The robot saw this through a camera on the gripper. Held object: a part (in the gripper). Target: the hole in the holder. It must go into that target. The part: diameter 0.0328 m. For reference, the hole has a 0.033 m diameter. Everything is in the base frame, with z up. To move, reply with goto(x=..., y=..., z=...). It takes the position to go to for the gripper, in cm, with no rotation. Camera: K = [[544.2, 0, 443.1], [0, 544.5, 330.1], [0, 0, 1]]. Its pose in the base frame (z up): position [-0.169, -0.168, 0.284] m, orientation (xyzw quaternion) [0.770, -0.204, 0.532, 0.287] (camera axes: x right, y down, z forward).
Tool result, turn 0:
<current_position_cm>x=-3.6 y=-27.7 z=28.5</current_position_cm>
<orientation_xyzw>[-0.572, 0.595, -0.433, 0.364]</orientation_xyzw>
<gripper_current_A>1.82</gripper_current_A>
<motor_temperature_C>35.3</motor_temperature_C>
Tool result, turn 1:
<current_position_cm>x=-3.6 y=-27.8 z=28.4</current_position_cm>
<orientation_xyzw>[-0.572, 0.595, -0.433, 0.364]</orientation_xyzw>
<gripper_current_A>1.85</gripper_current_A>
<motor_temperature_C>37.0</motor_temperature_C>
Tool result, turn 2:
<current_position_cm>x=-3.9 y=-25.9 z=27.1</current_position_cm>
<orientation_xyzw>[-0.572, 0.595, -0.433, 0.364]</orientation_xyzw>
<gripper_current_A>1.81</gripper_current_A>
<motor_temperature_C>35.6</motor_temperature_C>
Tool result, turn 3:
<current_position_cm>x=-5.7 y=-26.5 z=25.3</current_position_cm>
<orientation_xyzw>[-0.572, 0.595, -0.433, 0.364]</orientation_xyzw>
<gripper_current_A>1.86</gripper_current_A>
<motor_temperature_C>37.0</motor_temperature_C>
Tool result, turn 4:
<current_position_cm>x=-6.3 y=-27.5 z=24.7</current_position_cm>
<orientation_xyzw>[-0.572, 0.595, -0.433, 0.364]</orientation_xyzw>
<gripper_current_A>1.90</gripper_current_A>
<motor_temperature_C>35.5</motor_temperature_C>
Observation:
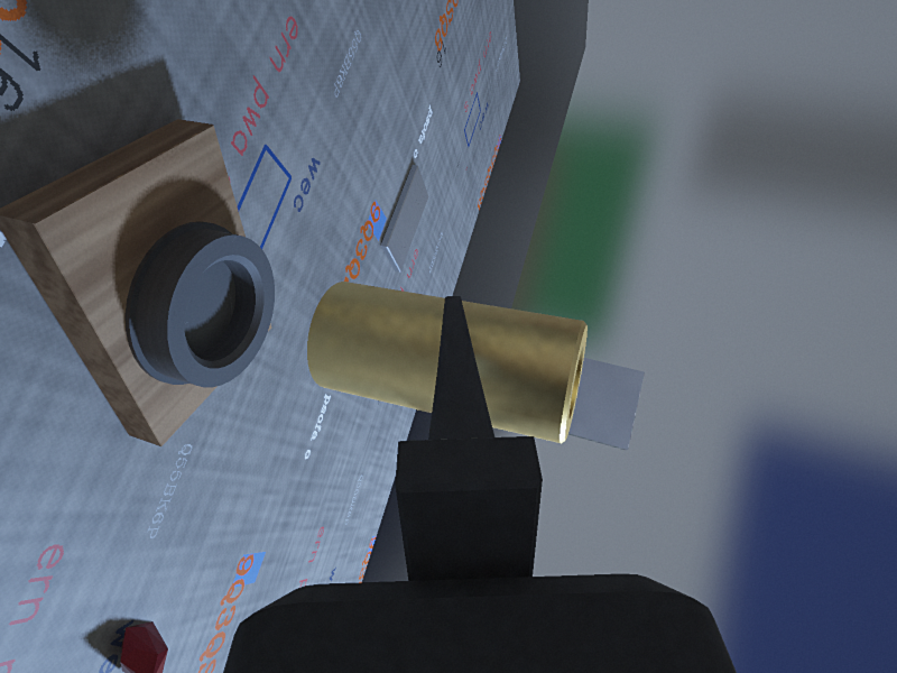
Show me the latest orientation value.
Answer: [-0.572, 0.595, -0.433, 0.364]

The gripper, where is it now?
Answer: x=-6.3 y=-27.5 z=24.7

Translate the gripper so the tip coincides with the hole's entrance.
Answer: goto(x=-6.5, y=-27.5, z=20.9)

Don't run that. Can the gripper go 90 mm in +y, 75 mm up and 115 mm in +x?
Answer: goto(x=5.2, y=-18.5, z=32.2)

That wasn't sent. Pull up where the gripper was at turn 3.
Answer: x=-5.7 y=-26.5 z=25.3
